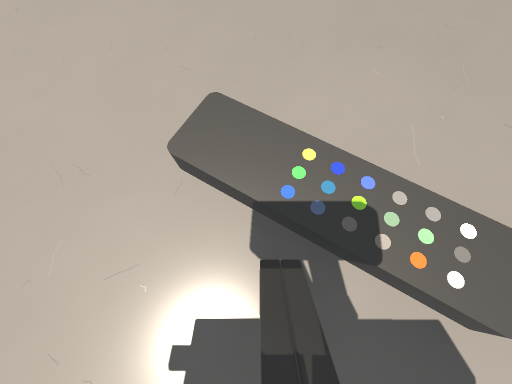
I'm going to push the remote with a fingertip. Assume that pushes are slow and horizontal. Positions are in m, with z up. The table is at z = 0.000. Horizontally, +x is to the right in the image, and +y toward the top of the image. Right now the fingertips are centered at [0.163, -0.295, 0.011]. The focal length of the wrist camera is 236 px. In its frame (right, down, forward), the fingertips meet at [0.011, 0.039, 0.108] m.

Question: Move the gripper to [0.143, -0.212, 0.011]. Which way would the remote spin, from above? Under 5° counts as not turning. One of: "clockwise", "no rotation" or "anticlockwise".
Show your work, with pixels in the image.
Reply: The push goes from [279, 277] to [239, 126].
In the image, it goes mostly up.
The center of mass is at [330, 197].
The push's line passes left of the center of mass.
Pushing up, left of the center of mass, turns it clockwise.
Answer: clockwise

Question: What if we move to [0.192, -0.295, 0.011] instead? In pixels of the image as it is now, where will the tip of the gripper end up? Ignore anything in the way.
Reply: [343, 277]
